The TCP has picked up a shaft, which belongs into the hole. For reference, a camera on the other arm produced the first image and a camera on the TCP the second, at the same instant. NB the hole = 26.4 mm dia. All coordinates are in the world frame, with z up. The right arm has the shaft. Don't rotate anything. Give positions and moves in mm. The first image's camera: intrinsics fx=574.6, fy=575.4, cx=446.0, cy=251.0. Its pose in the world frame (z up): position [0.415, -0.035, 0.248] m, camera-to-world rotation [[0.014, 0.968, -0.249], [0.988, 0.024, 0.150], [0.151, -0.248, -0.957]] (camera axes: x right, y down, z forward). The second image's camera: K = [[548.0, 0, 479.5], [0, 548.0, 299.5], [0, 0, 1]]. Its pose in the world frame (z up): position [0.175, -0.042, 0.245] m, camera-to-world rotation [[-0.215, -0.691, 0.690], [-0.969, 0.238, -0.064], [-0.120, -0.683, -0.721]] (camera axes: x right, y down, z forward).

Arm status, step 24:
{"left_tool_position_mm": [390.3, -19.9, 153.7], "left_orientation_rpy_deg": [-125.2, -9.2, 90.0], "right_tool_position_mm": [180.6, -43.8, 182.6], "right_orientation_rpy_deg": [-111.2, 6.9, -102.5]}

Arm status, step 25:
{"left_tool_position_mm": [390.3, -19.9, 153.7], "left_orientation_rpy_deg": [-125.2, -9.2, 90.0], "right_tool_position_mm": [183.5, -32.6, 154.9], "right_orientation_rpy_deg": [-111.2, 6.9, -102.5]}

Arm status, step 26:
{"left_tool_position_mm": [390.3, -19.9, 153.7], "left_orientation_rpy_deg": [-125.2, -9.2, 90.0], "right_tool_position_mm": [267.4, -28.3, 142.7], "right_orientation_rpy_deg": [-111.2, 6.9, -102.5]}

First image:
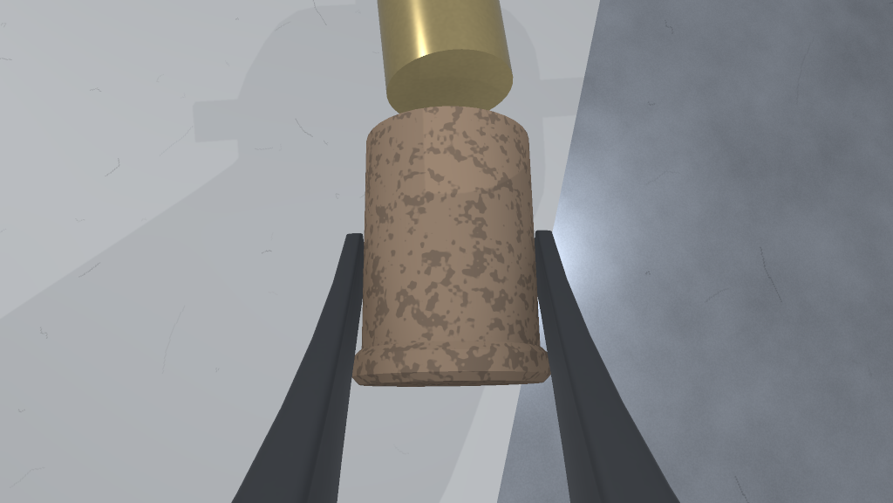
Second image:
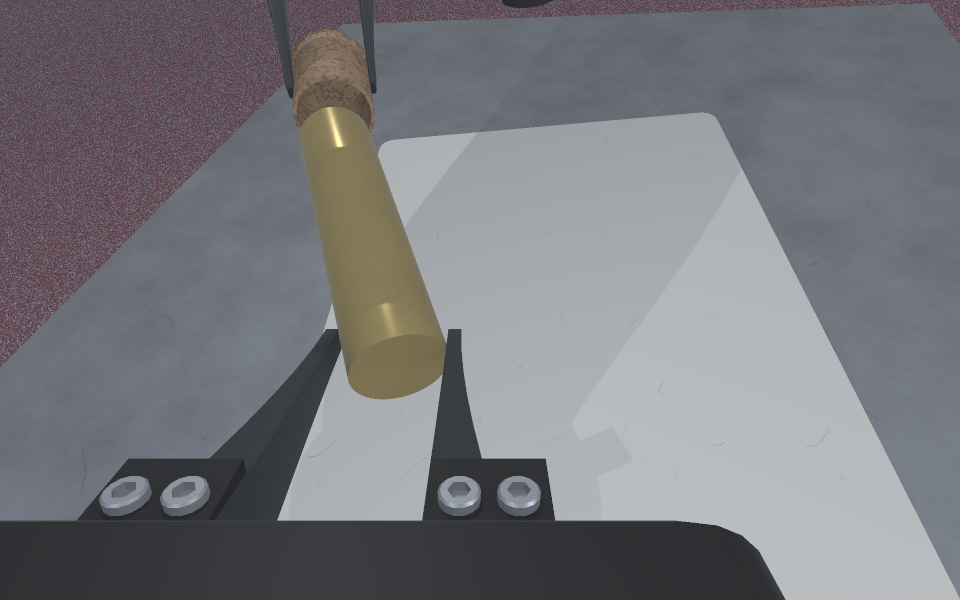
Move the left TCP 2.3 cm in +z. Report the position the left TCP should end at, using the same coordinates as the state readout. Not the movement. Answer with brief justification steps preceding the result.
Now at [390.3, -19.9, 153.7]
Move by [0.0, 0.0, 23.0]
x: 390.3 + 0.0 = 390.3
y: -19.9 + 0.0 = -19.9
z: 153.7 + 23.0 = 176.7
Answer: [390.3, -19.9, 176.7]
